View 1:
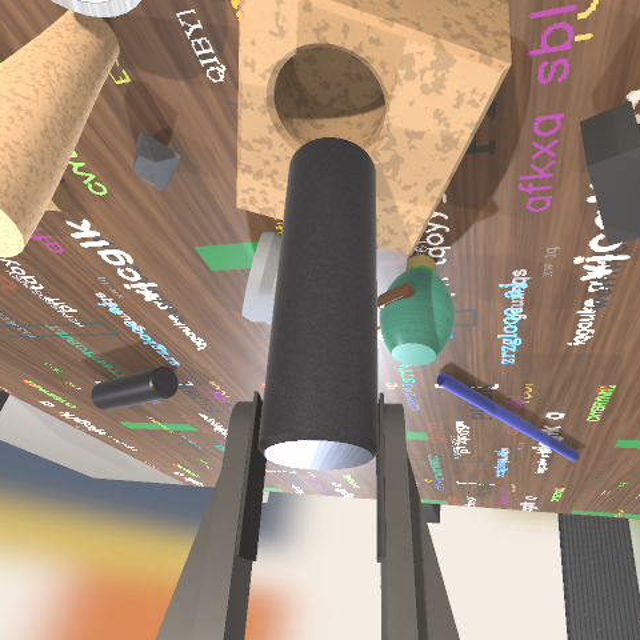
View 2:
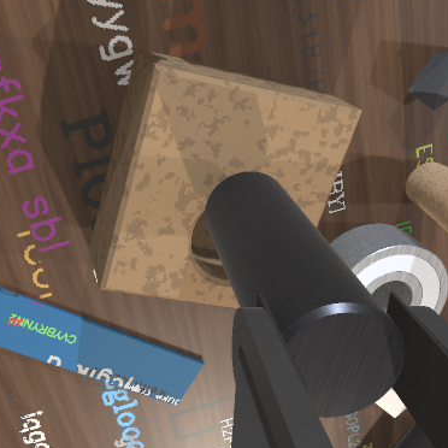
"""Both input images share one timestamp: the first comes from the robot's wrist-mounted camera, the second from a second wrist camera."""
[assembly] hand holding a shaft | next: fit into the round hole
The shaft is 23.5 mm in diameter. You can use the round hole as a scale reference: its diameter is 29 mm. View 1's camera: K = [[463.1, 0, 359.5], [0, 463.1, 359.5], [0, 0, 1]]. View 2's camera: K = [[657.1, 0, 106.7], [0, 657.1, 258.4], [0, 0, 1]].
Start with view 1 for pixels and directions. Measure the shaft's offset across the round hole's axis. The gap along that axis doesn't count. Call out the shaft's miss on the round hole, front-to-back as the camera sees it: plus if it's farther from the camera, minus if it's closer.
+11.6 mm

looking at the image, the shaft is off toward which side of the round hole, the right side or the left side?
the right side

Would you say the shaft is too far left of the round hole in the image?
No

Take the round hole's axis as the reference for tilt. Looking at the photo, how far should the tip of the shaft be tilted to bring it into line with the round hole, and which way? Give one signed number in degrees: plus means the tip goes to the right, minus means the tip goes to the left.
7°

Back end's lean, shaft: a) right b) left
a
